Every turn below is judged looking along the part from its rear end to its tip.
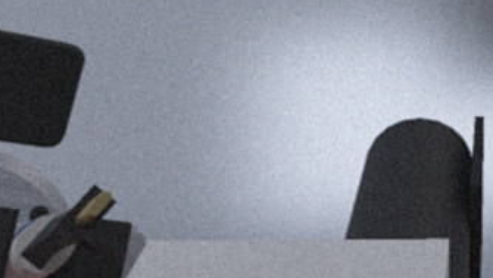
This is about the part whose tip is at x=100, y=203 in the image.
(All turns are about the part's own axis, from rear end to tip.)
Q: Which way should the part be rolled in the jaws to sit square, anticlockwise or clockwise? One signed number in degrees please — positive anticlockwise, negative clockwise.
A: -32
